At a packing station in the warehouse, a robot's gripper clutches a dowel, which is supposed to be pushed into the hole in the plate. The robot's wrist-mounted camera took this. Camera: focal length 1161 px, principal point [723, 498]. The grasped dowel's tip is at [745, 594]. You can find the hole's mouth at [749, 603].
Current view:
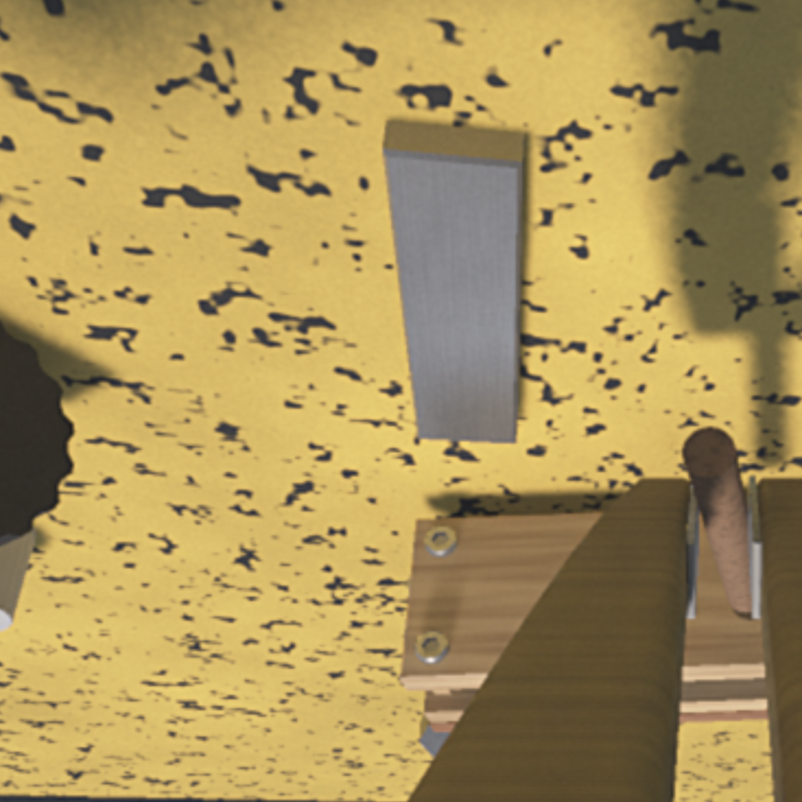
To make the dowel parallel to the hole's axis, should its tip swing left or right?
left
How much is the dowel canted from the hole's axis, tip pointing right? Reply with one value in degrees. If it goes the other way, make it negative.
4
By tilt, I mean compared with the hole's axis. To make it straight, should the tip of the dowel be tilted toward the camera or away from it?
The tip should be tilted 10° toward the camera.
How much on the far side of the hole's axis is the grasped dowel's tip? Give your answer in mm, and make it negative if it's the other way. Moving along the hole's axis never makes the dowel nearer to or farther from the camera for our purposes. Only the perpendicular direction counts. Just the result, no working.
-3
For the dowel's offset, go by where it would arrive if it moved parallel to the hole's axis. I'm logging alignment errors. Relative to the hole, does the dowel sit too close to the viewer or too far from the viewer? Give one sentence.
It sits too close to the viewer.
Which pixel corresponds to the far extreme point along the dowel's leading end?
[745, 576]
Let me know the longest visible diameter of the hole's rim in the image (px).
37
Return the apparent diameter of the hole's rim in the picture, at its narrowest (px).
34
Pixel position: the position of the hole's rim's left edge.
[731, 602]
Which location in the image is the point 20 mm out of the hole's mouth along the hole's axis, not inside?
[751, 555]
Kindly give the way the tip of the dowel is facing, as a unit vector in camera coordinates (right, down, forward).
[0.08, 0.32, 0.95]
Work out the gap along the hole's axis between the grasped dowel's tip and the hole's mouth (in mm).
10
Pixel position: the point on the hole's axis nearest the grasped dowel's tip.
[750, 579]
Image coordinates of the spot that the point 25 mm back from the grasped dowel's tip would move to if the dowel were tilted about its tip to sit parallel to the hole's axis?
[747, 528]
